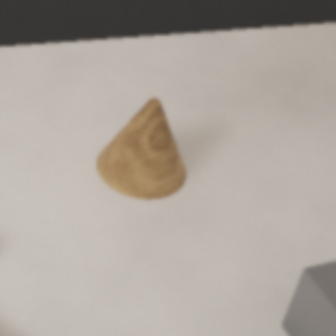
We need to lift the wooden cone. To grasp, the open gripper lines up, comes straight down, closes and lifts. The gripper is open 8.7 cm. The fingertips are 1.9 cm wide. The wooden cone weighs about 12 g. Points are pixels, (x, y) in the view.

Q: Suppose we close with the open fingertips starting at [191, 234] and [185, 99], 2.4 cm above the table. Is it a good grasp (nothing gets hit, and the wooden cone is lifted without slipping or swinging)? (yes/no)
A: no
